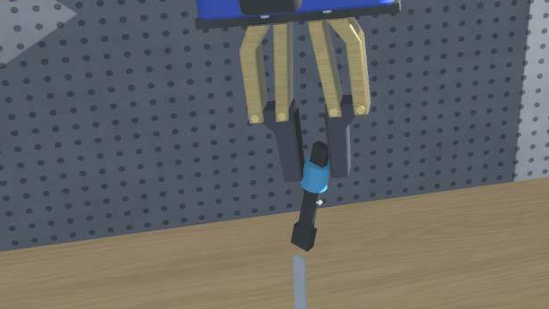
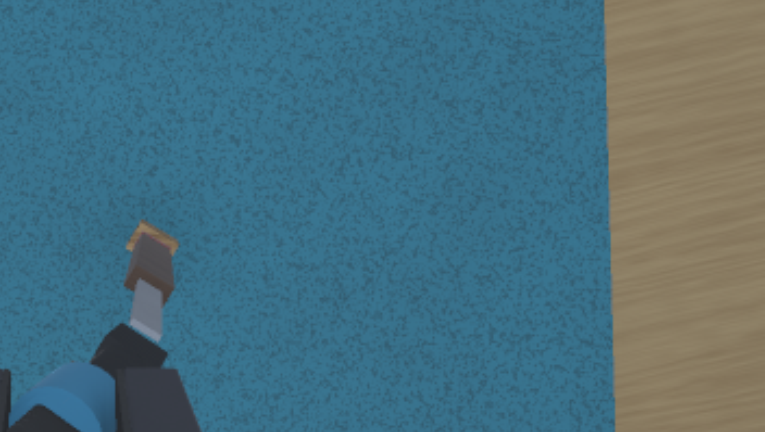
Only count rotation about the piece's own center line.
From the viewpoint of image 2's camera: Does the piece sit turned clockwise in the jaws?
Yes

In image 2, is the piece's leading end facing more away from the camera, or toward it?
Away

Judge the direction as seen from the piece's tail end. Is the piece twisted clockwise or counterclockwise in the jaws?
Clockwise
